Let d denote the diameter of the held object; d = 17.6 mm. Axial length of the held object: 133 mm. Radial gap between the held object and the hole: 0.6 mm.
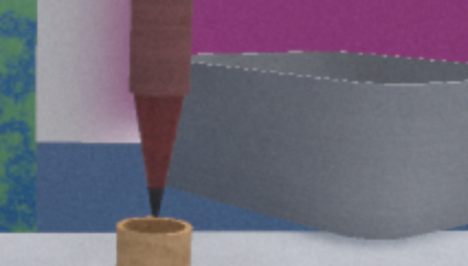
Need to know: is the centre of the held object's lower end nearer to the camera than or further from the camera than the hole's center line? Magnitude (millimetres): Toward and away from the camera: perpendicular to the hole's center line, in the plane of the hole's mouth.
Can't tell exactly from this view: somewhere between 4.0 mm nearer and 8.0 mm further. I'd look again from closer, or from another side.

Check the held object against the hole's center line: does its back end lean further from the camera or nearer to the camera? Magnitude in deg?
0 degrees

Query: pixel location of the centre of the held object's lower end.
(155, 216)

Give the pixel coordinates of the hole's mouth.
(154, 226)

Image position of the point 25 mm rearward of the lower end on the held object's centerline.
(157, 133)

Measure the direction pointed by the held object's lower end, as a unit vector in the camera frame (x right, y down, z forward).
[-0.03, 0.98, 0.21]

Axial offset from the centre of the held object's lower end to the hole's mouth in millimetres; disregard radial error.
2.8 mm

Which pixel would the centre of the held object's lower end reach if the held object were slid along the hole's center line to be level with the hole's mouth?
(154, 226)
